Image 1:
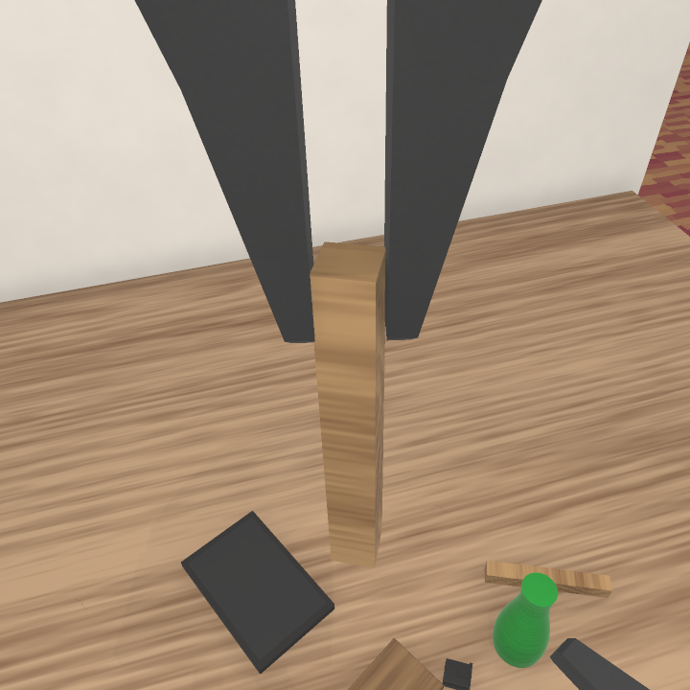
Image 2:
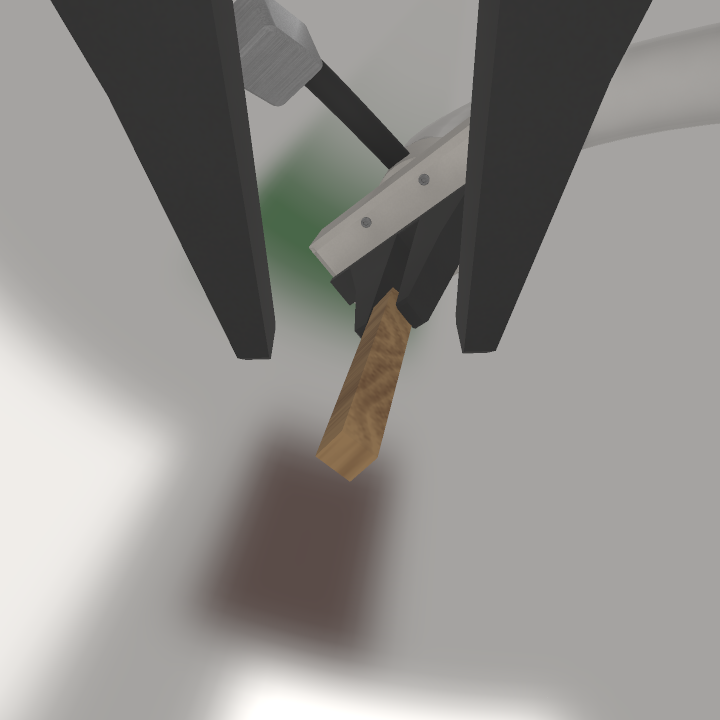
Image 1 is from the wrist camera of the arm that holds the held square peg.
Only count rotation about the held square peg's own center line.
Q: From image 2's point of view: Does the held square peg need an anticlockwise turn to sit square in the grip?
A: no
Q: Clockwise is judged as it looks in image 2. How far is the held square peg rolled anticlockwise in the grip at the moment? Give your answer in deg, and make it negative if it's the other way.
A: 13
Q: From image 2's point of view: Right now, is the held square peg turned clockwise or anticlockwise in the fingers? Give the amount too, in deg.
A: anticlockwise, 13°
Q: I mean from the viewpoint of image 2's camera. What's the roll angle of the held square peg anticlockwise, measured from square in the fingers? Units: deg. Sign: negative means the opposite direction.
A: 13
